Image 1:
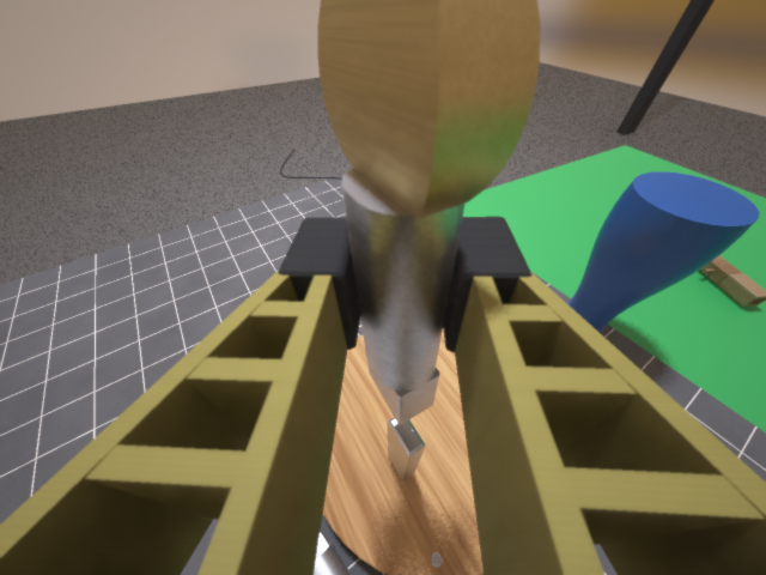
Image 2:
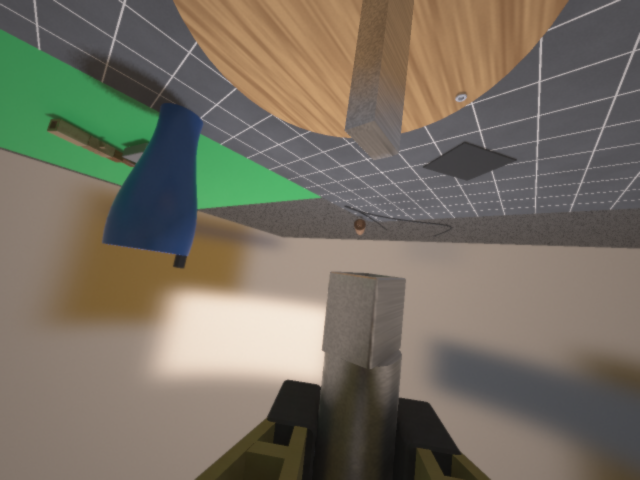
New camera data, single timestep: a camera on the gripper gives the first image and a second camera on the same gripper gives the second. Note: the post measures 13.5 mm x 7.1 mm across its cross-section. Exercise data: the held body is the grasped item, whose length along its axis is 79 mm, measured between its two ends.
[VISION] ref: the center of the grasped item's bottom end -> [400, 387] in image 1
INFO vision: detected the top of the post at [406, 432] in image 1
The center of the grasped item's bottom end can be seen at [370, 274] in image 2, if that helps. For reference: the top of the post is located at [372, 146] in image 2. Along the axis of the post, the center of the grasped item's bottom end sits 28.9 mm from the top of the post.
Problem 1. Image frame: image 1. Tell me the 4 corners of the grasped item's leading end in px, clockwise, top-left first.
[368, 371], [400, 355], [434, 404], [399, 426]

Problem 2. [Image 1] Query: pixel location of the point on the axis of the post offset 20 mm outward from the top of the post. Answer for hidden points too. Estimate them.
[409, 413]

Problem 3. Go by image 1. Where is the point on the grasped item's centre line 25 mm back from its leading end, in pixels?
[400, 334]

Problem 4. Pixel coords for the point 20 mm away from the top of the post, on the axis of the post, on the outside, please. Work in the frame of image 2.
[362, 231]

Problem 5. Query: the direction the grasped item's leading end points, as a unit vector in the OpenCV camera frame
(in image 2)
[0.11, -0.99, 0.08]

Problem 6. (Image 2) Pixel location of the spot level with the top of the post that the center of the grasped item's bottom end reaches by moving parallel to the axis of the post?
[383, 157]

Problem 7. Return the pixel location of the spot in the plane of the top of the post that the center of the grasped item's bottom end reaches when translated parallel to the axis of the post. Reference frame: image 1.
[397, 419]

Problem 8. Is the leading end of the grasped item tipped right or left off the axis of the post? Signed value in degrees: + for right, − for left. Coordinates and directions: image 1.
2

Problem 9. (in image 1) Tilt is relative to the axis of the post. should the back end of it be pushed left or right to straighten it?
right

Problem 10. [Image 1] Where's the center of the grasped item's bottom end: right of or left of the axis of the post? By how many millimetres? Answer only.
3.7 mm left

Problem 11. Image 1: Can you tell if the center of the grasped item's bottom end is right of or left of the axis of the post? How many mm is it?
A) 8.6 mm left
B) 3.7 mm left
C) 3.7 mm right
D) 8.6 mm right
B

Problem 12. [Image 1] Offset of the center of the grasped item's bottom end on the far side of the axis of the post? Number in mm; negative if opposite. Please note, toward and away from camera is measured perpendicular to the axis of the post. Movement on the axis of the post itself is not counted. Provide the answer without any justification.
3.6

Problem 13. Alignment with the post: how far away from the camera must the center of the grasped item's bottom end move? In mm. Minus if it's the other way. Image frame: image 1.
-3.6

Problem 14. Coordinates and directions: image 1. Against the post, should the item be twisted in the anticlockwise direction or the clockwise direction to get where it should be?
anticlockwise

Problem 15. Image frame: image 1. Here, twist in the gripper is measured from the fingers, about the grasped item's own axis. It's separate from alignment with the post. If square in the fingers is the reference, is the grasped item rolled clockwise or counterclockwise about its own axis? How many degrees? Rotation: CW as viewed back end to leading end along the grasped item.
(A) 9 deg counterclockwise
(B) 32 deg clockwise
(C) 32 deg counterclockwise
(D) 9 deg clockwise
C

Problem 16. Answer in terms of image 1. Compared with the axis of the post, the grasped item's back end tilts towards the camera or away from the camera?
away

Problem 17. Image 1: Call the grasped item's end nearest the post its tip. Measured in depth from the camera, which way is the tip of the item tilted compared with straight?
Toward the camera

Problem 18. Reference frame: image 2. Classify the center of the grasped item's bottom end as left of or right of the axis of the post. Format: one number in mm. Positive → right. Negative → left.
2.7

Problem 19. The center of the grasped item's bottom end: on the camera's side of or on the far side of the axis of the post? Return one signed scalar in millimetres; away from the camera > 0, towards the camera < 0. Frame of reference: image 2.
4.3

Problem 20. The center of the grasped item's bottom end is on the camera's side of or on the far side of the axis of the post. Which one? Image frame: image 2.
far side
